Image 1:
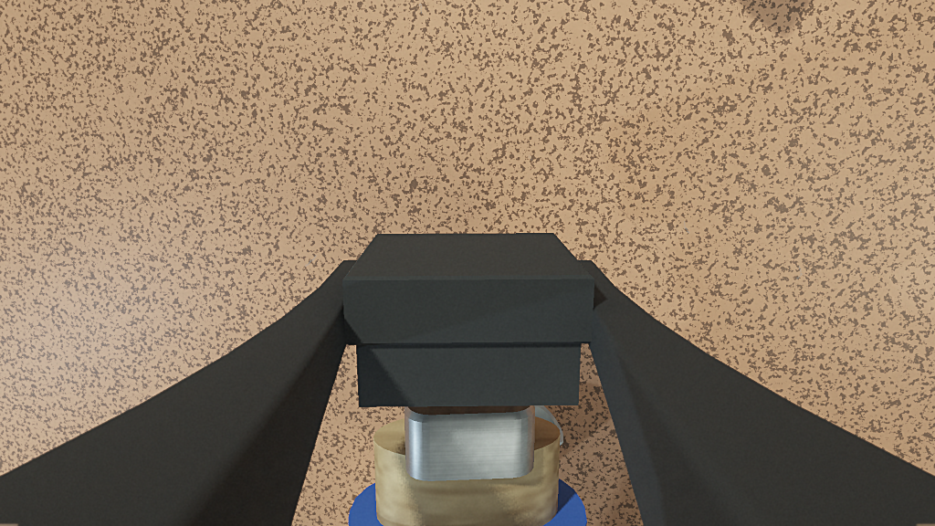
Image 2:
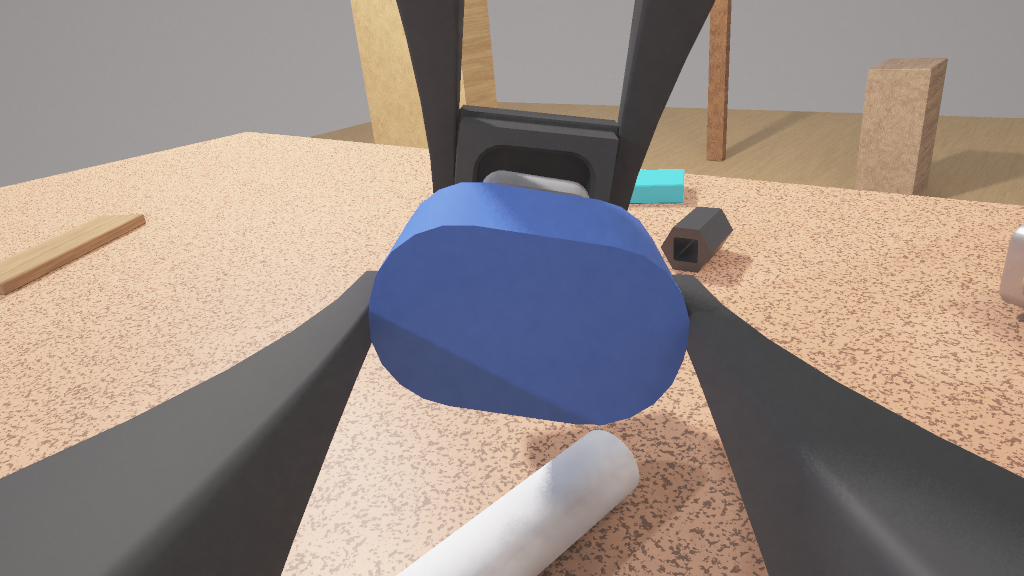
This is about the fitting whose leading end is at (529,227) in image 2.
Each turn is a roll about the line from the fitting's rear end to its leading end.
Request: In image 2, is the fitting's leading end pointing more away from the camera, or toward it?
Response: Away

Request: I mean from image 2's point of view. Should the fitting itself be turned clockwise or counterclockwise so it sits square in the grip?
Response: Counterclockwise
